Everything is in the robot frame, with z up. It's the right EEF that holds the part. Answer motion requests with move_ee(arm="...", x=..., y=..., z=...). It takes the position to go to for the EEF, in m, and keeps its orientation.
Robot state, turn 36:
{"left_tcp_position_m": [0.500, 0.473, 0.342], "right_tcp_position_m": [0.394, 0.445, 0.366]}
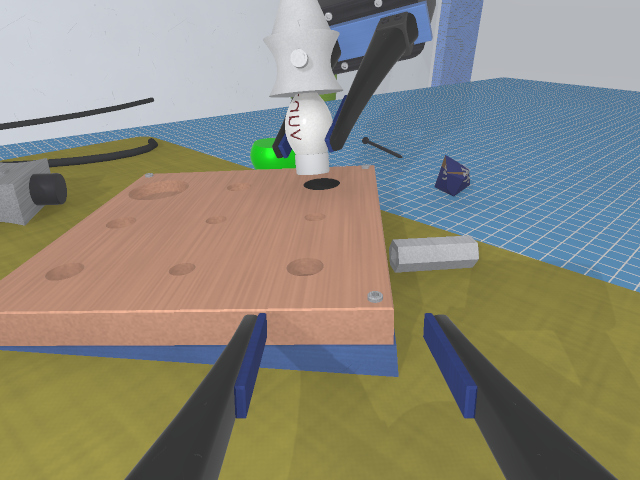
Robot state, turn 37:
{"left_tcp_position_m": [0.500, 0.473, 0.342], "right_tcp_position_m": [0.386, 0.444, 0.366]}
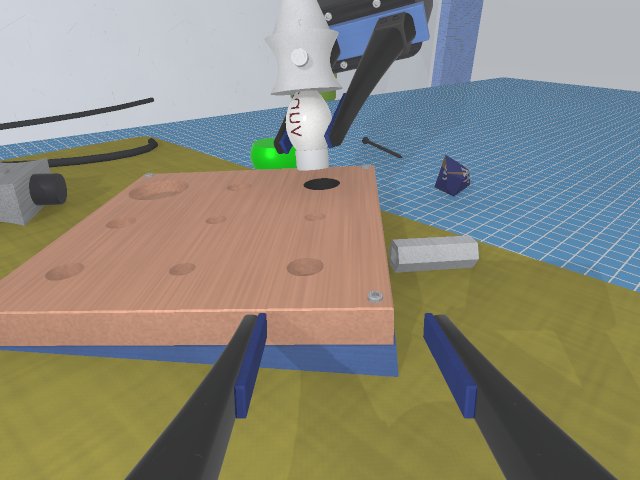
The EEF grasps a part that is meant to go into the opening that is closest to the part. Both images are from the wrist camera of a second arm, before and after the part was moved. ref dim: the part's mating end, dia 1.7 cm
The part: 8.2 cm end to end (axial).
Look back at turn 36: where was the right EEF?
[0.394, 0.445, 0.366]

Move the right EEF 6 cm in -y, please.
move_ee(arm="right", x=0.386, y=0.384, z=0.366)
